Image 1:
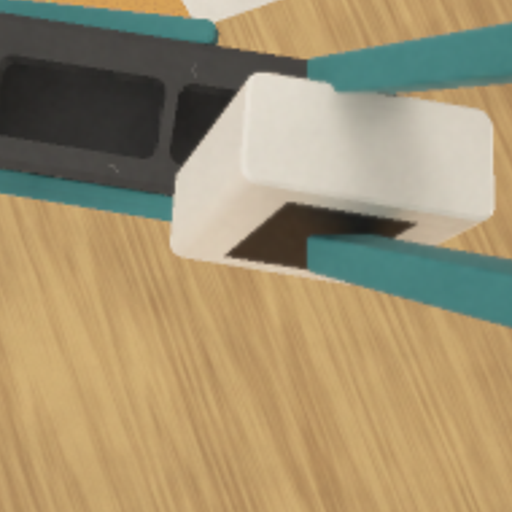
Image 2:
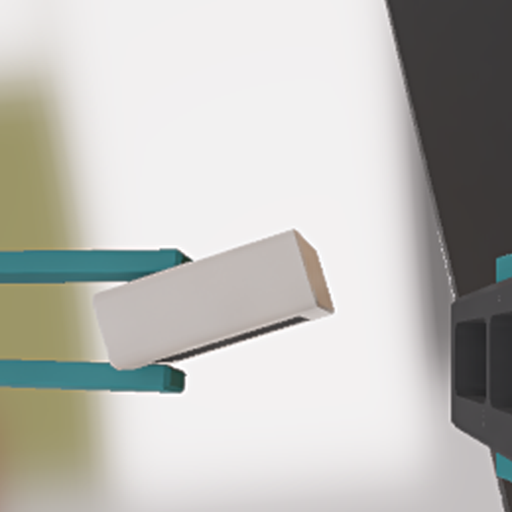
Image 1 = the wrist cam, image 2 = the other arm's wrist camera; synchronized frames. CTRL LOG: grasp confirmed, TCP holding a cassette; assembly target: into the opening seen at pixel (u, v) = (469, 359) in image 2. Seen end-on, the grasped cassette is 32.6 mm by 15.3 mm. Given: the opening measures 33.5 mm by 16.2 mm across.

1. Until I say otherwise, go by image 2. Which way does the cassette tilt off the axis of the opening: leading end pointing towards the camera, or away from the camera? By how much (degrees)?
towards, 6°

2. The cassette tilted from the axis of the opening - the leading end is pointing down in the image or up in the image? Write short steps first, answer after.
Leading end at (317, 274)
30 mm back along its center line: (180, 318)
If it were straight, that would be at (170, 274)
The difference has a component of 43.5 px down in the image
At about 4.89 px/mm, that's 43.5 / 4.89 = 8.9 mm
Its tail end leans asin(8.9 / 30) = 17° that way, so its leading end points up in the image
So: up

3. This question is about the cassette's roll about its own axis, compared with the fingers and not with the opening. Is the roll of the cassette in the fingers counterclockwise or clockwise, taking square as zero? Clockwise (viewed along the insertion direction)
clockwise
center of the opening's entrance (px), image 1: (260, 135)
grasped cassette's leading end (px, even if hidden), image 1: (270, 226)
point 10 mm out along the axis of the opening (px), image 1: (268, 132)
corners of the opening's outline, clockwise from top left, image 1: (180, 81), (353, 108), (340, 191), (167, 162)
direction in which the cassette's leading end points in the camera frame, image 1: [-0.10, 0.34, 0.93]
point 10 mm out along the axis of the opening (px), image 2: (419, 359)
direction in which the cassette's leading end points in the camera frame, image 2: [0.95, -0.29, -0.12]
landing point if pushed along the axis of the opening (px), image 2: (469, 274)
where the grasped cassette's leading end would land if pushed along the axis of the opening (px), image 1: (243, 223)

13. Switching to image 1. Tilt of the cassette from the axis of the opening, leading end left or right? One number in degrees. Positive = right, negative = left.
-9

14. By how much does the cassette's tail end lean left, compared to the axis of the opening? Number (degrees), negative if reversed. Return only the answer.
-9
